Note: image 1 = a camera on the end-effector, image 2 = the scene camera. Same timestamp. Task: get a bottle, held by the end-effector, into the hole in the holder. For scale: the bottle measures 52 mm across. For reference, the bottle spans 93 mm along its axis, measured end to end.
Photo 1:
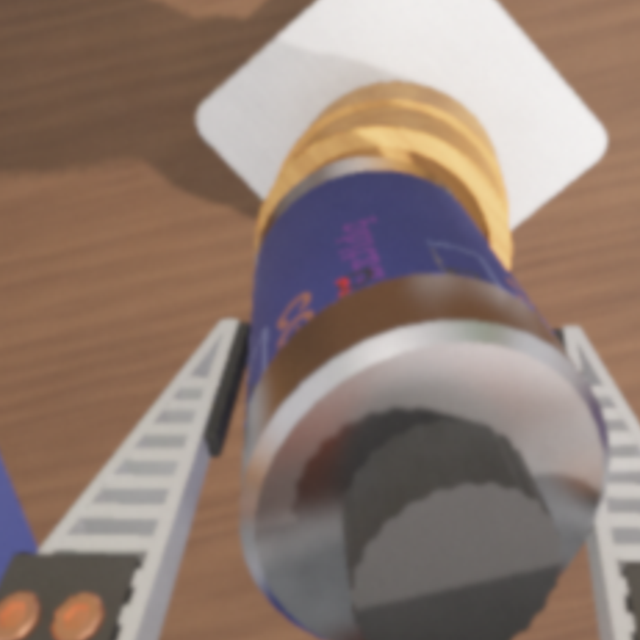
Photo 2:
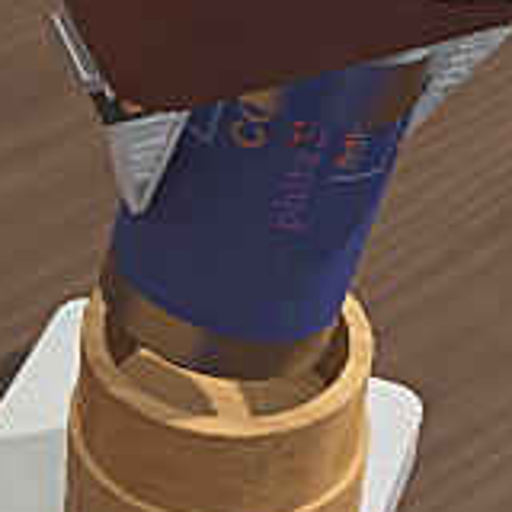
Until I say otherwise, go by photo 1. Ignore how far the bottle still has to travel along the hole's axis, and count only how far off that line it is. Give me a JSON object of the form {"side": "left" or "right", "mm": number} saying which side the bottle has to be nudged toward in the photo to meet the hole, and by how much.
{"side": "right", "mm": 3.6}

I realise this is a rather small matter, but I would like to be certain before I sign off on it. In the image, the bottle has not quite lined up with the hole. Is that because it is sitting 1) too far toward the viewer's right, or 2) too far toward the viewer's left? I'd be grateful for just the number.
2

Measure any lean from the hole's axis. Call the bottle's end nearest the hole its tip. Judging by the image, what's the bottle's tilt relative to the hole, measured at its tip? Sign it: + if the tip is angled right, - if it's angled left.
-13°

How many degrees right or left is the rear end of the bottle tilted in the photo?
13° right.

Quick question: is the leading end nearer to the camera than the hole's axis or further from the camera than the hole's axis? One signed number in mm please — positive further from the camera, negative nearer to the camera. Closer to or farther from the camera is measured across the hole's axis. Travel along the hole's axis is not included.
-0.3

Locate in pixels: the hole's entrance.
(383,251)

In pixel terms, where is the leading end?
(366,257)

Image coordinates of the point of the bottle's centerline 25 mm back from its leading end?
(380,306)

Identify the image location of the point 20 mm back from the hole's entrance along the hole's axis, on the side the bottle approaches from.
(375,286)

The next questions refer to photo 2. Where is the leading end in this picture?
(213,311)

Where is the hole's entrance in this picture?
(227,332)

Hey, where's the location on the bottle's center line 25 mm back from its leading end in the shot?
(244,217)

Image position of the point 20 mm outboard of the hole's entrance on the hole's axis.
(233,261)

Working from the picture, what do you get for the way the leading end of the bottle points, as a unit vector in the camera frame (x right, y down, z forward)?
[-0.26, 0.85, 0.45]

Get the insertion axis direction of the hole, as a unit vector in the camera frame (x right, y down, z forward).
[-0.06, 0.83, 0.55]

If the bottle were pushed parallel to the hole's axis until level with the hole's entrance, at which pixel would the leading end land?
(211,333)

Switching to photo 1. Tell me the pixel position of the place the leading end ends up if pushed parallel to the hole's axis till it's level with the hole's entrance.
(369,246)

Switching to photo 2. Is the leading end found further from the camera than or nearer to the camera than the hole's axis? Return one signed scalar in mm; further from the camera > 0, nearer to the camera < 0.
-1.0

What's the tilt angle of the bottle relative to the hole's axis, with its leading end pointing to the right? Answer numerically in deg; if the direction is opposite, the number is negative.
-11
